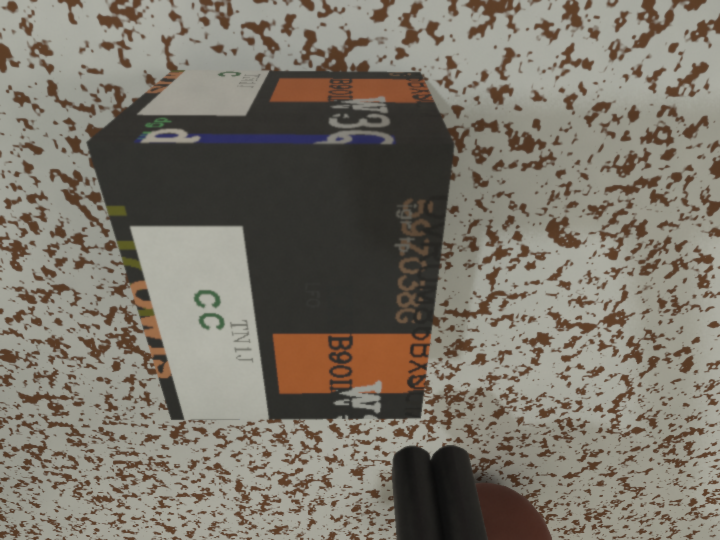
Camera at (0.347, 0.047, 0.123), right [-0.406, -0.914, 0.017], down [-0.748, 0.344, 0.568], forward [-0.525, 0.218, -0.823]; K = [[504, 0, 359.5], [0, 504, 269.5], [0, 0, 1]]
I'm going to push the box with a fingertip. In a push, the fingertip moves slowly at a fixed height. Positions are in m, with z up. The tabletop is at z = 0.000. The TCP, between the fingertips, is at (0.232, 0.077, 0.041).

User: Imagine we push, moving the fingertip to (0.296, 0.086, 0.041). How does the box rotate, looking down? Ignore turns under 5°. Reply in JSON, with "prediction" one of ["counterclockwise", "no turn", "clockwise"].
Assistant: {"prediction": "no turn"}
